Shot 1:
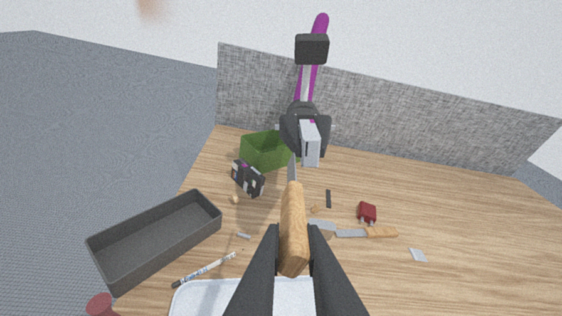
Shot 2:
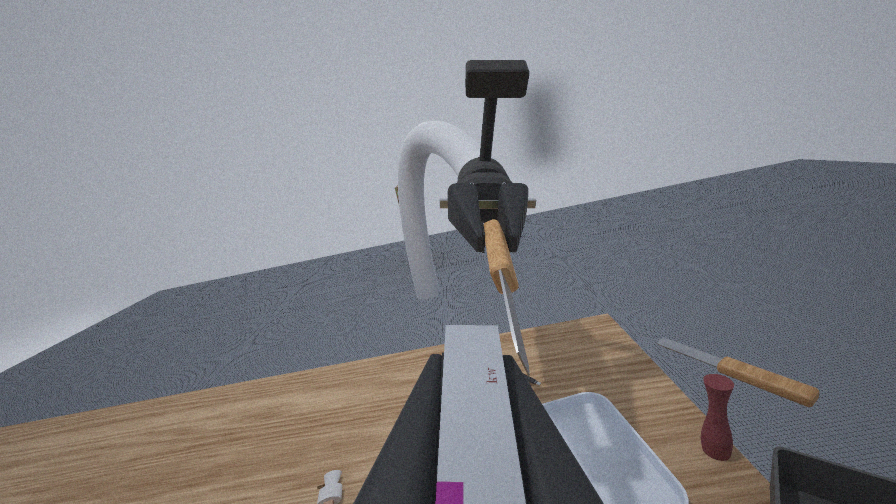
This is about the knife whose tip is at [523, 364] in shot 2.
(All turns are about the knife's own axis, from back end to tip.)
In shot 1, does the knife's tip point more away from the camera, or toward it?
away

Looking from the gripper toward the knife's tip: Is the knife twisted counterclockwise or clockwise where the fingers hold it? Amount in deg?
24° clockwise

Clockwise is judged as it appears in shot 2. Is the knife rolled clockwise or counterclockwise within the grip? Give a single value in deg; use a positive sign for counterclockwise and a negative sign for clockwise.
24
